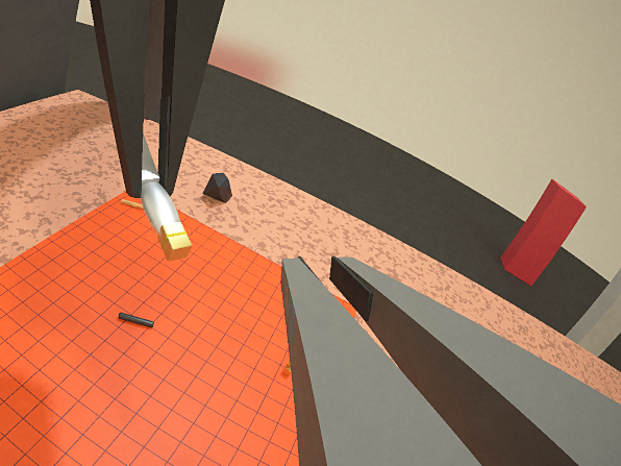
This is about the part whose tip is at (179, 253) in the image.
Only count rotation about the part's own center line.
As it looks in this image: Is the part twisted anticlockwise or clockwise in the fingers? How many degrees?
anticlockwise, 6°
